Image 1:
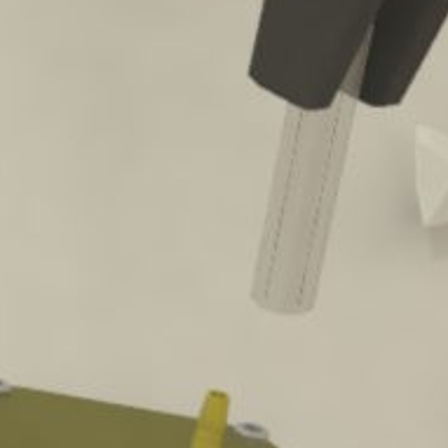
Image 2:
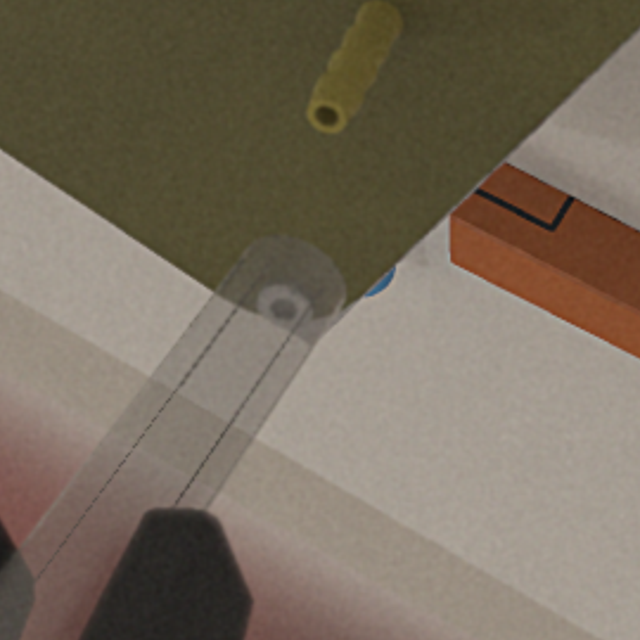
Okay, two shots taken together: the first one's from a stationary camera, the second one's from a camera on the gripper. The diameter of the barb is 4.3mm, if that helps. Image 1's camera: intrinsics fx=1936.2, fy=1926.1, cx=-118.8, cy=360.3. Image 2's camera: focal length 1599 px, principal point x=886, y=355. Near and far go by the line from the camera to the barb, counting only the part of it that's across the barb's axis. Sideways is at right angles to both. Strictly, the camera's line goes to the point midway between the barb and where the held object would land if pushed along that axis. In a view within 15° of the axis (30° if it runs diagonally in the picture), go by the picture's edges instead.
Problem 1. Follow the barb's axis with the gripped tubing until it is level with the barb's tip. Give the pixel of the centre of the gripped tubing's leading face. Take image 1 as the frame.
x=254, y=409

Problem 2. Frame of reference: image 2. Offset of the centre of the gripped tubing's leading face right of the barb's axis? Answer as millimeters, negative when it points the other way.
4.0

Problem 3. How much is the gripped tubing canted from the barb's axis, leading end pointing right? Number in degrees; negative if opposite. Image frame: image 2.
6

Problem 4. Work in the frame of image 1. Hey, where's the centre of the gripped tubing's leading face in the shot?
x=281, y=301

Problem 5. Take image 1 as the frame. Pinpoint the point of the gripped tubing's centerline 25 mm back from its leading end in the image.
x=315, y=134

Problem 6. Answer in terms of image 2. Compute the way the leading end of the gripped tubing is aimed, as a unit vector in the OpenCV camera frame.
[0.15, -0.64, 0.76]

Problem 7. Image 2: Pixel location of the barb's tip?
x=326, y=116

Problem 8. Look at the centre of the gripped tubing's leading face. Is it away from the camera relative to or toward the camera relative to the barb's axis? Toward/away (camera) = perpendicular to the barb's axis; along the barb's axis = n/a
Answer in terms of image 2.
Away

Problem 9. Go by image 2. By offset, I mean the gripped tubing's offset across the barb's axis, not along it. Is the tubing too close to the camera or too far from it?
Too far

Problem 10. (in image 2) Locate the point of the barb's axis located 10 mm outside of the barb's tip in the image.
x=293, y=174

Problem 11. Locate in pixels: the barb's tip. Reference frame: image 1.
x=218, y=394

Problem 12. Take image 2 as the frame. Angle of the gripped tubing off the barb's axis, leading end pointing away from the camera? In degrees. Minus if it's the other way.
-7

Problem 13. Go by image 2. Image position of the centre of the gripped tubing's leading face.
x=296, y=275

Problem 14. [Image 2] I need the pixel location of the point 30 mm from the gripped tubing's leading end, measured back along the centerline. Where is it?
x=113, y=533

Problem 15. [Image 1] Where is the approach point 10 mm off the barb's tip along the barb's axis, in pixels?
x=234, y=330

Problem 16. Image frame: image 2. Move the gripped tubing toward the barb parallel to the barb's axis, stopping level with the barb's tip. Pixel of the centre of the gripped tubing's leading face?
x=348, y=173
